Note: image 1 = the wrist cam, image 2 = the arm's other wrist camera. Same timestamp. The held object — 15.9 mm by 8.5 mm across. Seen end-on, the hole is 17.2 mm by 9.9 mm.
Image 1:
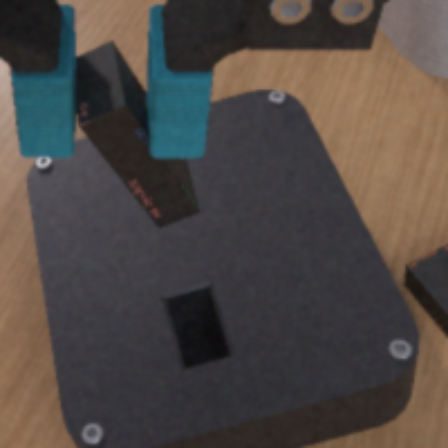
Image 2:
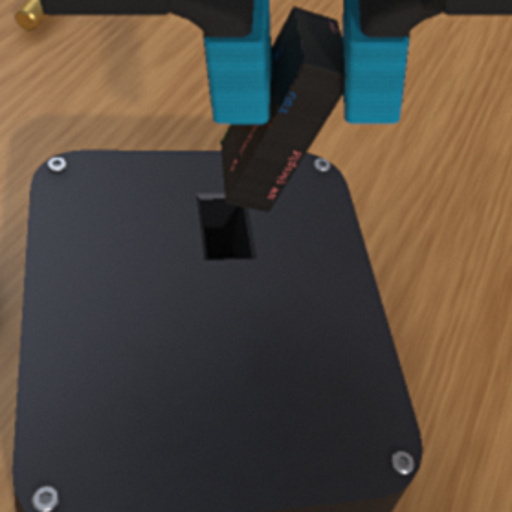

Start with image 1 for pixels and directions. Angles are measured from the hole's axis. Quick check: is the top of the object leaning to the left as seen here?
Yes.
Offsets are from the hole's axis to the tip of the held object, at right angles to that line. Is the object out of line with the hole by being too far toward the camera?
No
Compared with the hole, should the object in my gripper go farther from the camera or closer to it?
It should go closer to the camera.
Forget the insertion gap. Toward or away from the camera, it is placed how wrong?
Too far away from the camera
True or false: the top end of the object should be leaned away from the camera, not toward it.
True
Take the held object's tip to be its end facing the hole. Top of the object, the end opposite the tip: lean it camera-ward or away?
Away
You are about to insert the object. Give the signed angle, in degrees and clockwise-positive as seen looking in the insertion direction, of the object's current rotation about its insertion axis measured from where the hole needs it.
+4°
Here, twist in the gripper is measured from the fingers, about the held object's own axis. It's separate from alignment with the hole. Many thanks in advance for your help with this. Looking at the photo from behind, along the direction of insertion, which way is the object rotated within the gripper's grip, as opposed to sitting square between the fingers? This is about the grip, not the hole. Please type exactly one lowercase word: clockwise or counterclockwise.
counterclockwise
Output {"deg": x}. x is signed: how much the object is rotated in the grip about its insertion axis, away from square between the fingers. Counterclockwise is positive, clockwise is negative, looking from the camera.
{"deg": 8}
